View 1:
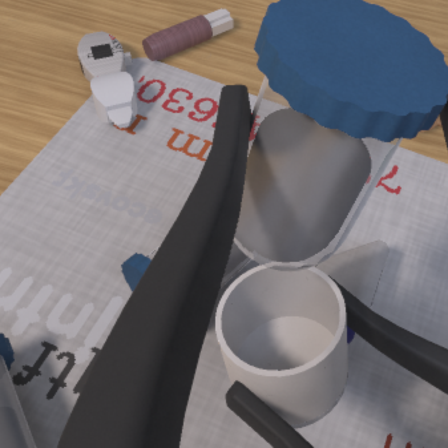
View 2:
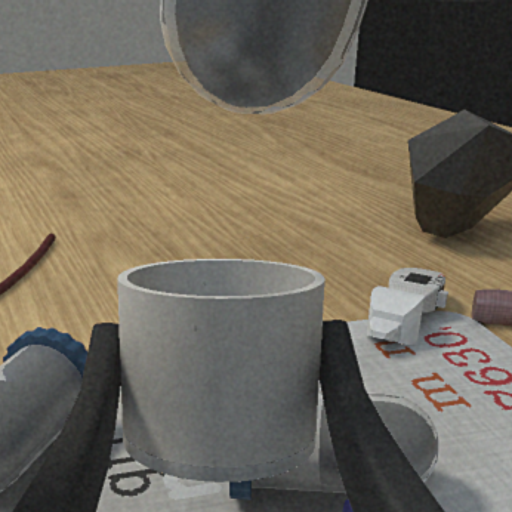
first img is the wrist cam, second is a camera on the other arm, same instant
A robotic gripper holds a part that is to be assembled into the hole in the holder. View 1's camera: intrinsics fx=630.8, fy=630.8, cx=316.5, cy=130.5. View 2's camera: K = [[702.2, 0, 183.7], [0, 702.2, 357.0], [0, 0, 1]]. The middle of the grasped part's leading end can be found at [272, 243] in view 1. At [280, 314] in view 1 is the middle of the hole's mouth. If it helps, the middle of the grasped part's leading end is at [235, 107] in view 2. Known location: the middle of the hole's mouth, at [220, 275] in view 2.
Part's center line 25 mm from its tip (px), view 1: [305, 170]
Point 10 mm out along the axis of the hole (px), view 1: [276, 291]
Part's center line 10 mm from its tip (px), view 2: [251, 39]
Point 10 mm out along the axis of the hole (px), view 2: [221, 214]
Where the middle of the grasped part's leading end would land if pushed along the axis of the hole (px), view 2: [232, 275]
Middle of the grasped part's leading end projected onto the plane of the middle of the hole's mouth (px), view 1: [282, 307]
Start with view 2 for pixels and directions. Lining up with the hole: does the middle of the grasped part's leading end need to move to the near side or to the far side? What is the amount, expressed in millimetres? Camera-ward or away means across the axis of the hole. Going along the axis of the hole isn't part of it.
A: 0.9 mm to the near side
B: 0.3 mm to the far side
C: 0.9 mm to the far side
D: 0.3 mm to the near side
A
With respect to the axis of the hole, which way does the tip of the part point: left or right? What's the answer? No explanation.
Left
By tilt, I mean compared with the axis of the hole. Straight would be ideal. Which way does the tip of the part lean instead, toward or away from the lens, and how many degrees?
Away from the lens, 17.3°
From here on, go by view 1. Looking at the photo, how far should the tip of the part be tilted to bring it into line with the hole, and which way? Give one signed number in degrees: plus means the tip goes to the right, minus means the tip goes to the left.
21.4°
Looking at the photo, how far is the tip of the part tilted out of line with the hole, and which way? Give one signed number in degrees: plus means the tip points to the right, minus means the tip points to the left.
-21.4°
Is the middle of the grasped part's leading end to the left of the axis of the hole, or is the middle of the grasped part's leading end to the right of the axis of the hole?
Right
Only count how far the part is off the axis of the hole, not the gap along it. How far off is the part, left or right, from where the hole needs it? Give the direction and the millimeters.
0.8 mm right
